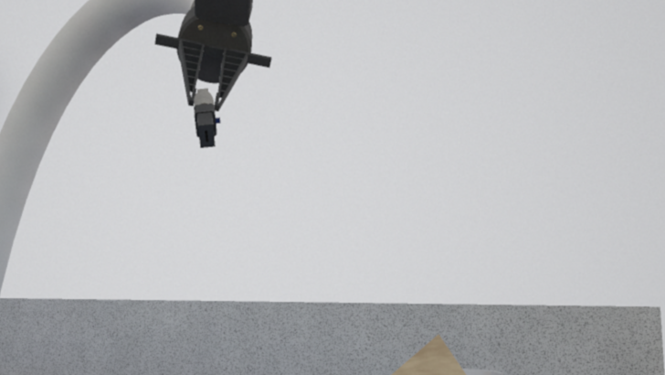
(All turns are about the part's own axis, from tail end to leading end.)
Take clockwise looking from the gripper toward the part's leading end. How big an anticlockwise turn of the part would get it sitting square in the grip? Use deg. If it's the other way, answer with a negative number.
16
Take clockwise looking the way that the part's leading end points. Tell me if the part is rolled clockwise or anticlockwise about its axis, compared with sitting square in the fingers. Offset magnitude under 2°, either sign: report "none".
Clockwise
